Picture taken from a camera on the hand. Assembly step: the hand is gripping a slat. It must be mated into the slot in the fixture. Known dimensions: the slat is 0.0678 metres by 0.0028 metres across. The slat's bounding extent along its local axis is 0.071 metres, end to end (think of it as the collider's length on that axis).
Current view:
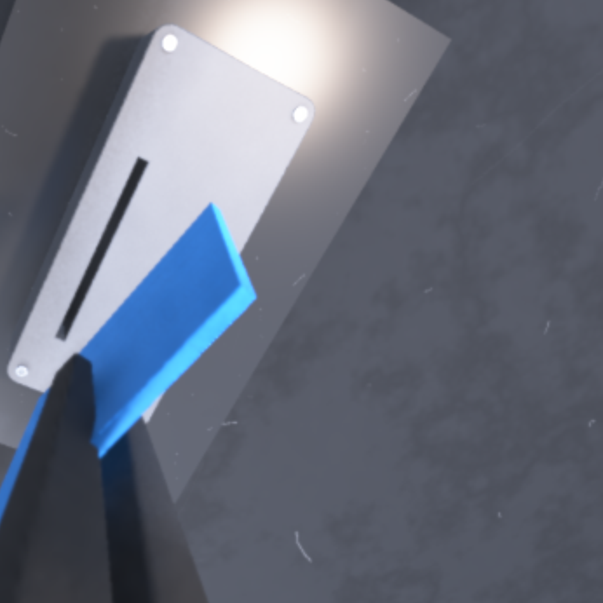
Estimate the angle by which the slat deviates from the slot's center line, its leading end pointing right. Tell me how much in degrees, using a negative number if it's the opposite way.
+11

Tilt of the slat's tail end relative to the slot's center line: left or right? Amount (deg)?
Left, 11 degrees

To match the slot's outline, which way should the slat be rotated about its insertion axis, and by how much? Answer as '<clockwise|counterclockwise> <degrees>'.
counterclockwise 14

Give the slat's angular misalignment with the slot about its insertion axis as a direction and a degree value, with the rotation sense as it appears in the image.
clockwise 14 deg

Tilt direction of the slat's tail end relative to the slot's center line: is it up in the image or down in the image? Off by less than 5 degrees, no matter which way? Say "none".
none

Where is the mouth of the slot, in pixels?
[99, 254]

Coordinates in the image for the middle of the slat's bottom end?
[122, 311]

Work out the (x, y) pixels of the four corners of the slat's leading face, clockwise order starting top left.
[210, 202], [219, 209], [47, 403], [39, 397]

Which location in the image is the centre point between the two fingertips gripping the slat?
[95, 379]

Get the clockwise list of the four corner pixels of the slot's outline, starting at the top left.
[138, 156], [148, 162], [64, 341], [55, 337]

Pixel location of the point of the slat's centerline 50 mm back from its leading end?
[103, 395]

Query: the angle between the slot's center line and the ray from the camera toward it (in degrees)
13 degrees

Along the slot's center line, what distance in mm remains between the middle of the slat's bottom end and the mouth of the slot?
Unclear from nearly end-on: roughly 58 to 82 mm. A look from the side would help.

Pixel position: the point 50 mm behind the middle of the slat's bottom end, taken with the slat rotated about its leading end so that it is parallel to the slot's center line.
[153, 392]

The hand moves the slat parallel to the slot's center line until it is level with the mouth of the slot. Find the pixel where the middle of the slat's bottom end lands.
[99, 253]

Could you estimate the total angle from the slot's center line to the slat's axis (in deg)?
11 degrees
